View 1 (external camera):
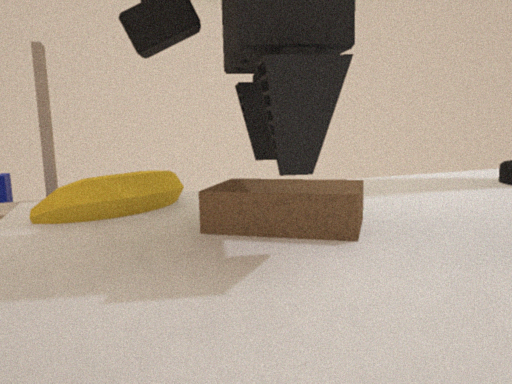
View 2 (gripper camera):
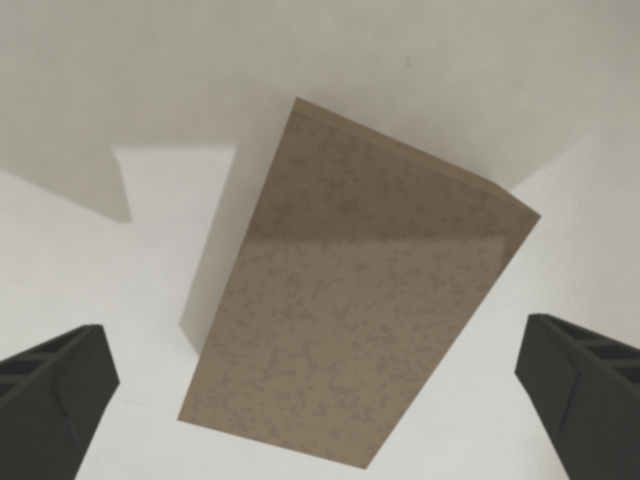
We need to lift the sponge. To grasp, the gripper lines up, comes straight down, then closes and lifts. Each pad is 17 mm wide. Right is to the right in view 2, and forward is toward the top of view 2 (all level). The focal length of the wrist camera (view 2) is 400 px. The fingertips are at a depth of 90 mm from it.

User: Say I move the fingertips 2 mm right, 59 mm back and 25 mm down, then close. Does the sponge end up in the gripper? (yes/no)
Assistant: no

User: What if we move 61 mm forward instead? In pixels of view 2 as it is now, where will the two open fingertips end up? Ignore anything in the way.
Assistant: (28, 55) and (600, 45)

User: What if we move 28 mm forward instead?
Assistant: (80, 240) and (551, 229)
